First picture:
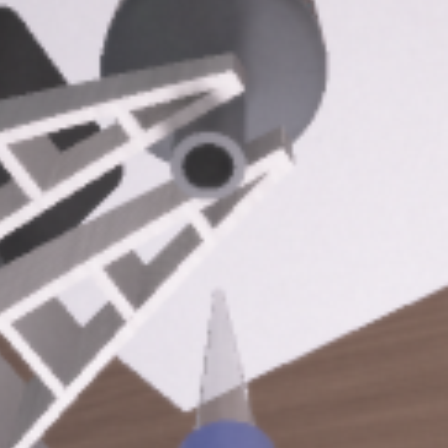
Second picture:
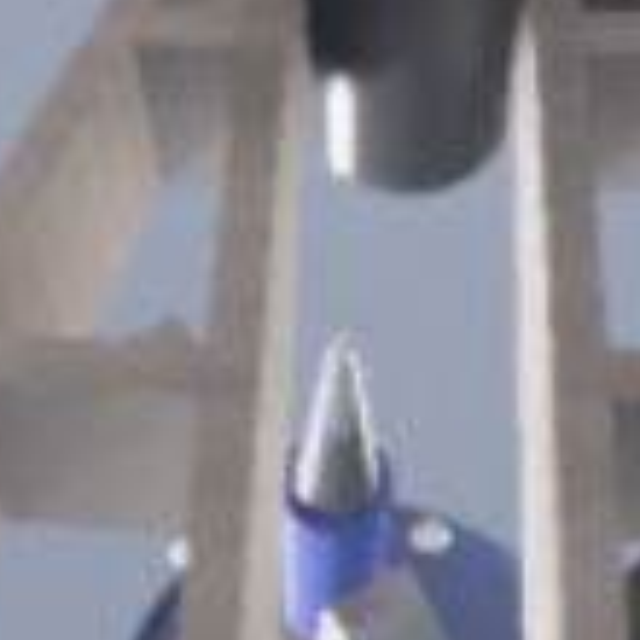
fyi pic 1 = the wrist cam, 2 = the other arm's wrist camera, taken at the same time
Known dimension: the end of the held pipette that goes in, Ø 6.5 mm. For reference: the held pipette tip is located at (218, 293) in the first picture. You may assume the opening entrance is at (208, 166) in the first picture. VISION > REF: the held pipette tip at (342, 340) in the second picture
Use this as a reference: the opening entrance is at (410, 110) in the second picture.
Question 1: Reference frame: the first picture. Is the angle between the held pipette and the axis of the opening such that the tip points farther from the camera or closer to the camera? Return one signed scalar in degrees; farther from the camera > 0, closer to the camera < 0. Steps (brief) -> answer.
If it were straight, the held pipette would be seen about 30° from end-on
It's seen about 32° from end-on
Its back end leans 32 - 30 = 2° farther from the camera, so its tip points closer to the camera
Answer: -2

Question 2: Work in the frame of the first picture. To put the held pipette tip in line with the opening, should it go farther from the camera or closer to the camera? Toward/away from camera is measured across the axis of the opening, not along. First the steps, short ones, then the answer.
The first picture: tip at (218, 293), opening at (208, 166)
The second picture: tip at (342, 340), opening at (410, 110)
Let g be the gap along the axis, d the offset away from the first picture's camera, and s the offset to the right in the first picture
s ≈ 2.0 mm
In the first picture it looks 14.7 mm out along the axis: 0.4 g + 0.92 d - 0.02 s = 14.7
In the second picture it looks -4.3 mm across the axis (right is positive): -0.83 d - 0.56 s = -4.3
Solving: g = 28.0 mm, d = 3.8 mm
Answer: Closer
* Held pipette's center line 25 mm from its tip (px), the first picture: (225, 427)
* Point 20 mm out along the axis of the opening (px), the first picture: (204, 232)
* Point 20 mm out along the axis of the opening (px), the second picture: (407, 281)
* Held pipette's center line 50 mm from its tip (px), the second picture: (333, 552)
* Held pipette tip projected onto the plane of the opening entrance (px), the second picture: (328, 115)
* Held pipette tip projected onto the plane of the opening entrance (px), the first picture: (221, 192)
